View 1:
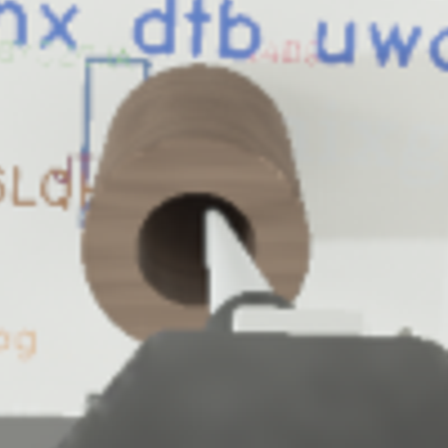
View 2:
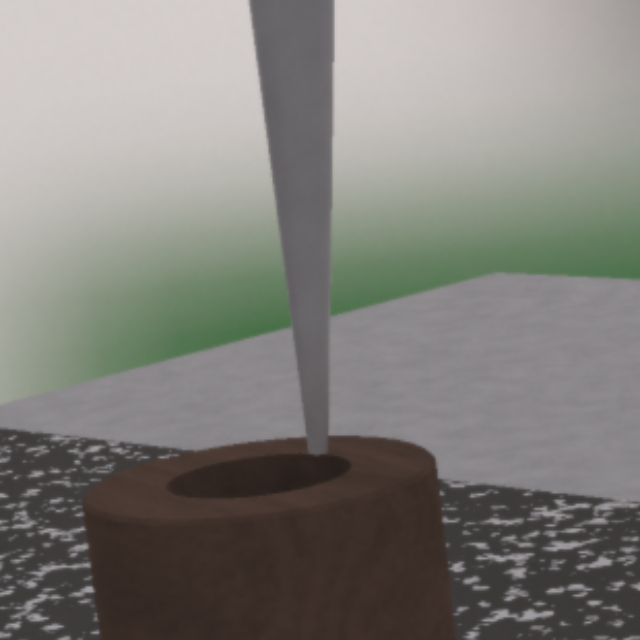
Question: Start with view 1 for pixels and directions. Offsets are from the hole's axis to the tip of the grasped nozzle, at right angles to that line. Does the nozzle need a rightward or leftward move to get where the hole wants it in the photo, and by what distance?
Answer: Leftward, 2.1 mm
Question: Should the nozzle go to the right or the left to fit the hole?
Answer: It should go to the left.
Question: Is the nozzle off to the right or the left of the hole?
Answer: It's off to the right.
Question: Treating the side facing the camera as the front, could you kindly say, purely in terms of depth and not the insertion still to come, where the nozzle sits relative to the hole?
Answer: In front of it
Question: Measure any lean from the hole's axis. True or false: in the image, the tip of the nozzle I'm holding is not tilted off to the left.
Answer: False
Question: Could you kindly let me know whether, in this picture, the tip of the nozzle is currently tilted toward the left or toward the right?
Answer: The tip is tilted toward the left.
